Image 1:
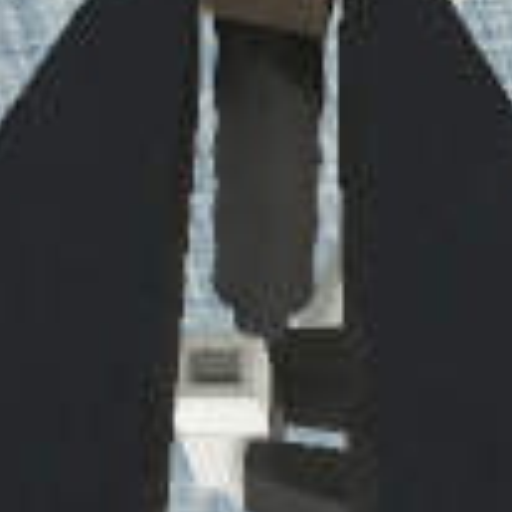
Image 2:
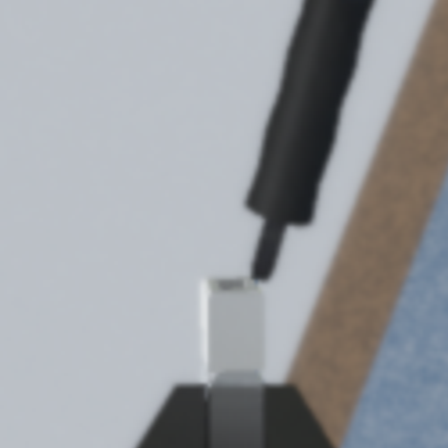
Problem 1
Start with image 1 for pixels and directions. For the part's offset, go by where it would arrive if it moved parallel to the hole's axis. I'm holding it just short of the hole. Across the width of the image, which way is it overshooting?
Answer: To the right.

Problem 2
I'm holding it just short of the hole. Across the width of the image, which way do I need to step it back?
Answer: To the left.

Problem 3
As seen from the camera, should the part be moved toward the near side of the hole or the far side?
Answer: near

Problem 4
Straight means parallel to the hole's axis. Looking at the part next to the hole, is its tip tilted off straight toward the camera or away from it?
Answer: Its tip is tilted off toward the camera.

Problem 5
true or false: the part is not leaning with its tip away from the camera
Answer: true

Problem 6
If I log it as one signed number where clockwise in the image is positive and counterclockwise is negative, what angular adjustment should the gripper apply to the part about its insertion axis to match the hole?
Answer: -11°

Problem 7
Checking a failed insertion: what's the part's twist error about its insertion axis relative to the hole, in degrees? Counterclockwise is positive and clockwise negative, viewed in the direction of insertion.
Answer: -11°

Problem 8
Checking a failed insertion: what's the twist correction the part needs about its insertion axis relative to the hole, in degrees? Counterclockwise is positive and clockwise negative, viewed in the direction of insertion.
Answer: 11°

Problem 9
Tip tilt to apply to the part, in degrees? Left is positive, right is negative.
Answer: -9°

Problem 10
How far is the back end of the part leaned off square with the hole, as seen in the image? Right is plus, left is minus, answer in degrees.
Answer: 9°
